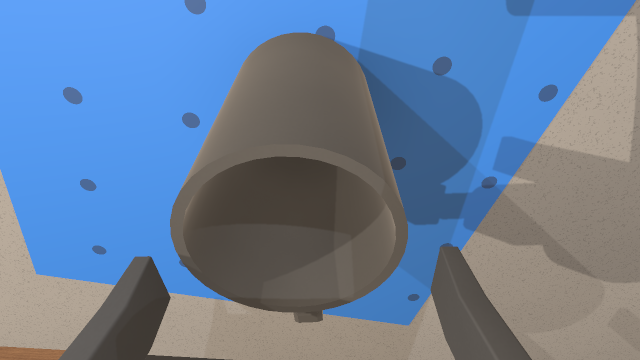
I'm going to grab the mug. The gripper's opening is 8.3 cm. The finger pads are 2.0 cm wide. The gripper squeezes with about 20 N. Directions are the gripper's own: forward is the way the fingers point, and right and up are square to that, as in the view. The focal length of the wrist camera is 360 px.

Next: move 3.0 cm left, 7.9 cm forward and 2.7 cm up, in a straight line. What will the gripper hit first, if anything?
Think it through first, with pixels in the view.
Path of the gripper's tip: (297, 274) to (233, 90)
Height above the table: 10.3 cm to 2.4 cm
After 2.8 cm, a finger hits the mug at (391, 205).
Answer: The mug

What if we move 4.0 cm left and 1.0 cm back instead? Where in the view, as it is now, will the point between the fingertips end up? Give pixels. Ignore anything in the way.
(153, 307)

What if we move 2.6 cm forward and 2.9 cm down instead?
(305, 268)

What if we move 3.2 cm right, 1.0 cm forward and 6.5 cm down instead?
(384, 350)

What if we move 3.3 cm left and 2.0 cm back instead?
(165, 341)
